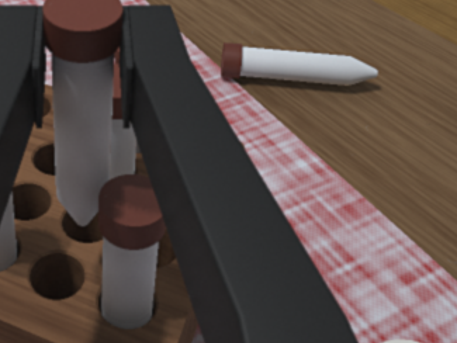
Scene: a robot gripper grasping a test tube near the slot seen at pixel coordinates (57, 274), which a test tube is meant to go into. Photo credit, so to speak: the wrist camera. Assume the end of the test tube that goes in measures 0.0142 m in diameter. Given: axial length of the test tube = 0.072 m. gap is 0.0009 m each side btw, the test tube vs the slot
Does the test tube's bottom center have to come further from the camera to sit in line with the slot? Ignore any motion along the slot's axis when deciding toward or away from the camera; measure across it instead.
No
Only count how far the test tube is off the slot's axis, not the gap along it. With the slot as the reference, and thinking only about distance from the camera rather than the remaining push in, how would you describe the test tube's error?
Further from the camera than the target
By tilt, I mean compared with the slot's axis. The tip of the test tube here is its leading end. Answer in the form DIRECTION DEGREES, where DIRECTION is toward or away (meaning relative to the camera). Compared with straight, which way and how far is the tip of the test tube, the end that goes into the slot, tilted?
away 4
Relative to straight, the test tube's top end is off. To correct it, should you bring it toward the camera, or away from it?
away
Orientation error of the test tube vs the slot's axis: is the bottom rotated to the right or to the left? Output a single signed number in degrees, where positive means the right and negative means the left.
0
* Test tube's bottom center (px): [82, 220]
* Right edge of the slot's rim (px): [85, 273]
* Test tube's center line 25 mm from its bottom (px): [82, 159]
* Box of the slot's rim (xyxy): [29, 251, 85, 298]
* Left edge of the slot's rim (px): [29, 274]
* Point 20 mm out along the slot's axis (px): [55, 227]
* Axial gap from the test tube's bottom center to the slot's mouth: 18.4 mm
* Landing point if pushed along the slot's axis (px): [82, 263]
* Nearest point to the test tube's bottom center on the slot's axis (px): [56, 231]
